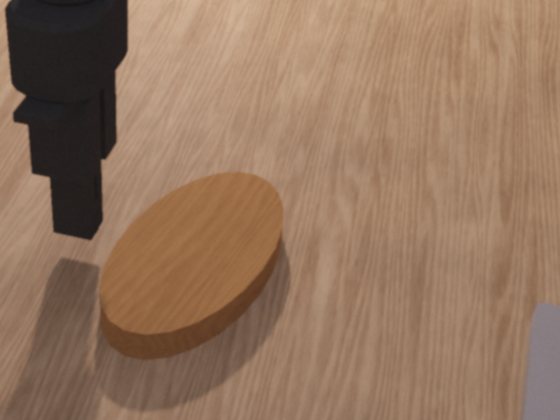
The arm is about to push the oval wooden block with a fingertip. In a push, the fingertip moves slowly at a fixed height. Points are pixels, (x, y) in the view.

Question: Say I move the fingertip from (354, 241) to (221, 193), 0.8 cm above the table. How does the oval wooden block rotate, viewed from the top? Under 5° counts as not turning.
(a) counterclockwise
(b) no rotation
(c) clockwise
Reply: a
